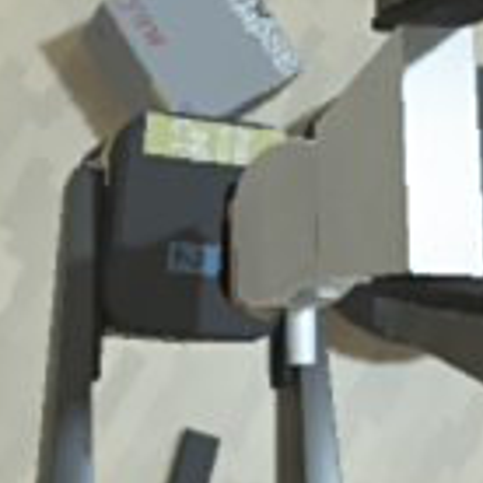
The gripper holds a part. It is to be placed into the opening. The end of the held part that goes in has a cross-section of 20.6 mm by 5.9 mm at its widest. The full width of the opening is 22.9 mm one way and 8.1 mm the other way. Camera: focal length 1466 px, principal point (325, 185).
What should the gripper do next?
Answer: Tilt the part's back end 6 degrees toward the bottom of the picture and 5 degrees nearer to the camera, pivoting on its tip. Roll it 4 degrees clockwise, as seen from its back end. Move the part 3 mm toward the top of the picture and 5 mm further from the camera. Then slide it straight in.
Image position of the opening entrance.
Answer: (244, 239)
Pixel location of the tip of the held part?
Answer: (232, 260)
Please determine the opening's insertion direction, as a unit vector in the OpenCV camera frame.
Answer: [-0.33, 0.11, 0.94]
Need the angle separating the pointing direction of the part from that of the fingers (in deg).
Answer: 14
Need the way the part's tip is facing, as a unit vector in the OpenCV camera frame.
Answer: [-0.38, 0.22, 0.90]
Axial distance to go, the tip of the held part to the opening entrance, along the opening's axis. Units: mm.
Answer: 9 mm
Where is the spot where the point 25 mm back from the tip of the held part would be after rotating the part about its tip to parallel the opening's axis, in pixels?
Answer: (279, 250)
